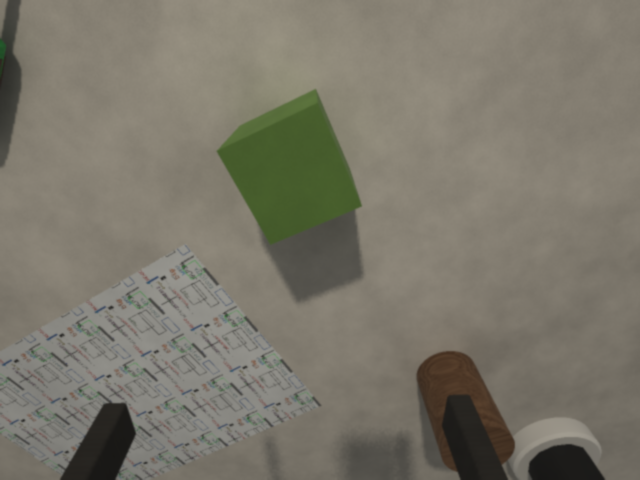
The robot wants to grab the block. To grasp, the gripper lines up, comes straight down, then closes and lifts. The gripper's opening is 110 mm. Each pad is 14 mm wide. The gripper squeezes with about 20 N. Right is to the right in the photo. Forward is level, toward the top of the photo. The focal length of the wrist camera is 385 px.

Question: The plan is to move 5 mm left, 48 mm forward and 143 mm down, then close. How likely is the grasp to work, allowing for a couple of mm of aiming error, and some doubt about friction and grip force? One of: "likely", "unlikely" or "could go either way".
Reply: likely
